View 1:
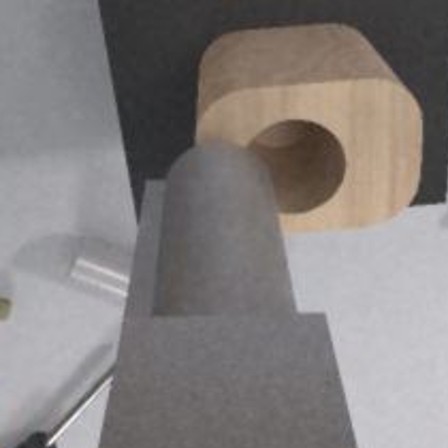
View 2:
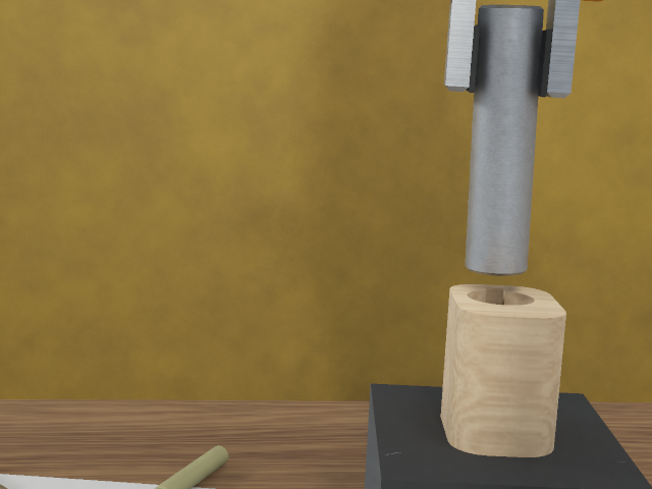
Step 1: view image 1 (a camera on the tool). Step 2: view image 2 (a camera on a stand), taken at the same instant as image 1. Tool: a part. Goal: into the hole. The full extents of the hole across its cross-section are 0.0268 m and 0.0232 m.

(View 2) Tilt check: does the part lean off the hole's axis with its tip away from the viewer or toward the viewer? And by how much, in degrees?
0.7° away
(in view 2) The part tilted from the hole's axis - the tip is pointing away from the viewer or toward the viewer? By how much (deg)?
0.7° away
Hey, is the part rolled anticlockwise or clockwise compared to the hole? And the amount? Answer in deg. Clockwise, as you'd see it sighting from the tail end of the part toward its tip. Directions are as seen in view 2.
4.2° clockwise
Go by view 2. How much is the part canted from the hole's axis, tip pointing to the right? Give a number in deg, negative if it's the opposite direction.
1.2
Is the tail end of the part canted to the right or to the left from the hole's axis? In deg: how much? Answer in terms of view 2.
1.2° left
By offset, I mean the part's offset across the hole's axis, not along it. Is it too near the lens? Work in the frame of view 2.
No
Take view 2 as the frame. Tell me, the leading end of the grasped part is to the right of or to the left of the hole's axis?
Left
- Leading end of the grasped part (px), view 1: (218, 188)
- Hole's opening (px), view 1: (293, 168)
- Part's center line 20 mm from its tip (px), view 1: (221, 242)
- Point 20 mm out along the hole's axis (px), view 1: (305, 215)
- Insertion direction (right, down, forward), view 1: [-0.06, -0.45, 0.89]
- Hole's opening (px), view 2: (500, 297)
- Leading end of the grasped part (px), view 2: (495, 270)
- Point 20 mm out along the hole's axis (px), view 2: (505, 240)
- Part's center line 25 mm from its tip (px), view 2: (499, 201)
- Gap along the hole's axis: 6 mm
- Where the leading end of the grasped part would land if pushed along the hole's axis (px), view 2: (494, 287)
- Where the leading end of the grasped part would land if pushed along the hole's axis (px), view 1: (218, 174)
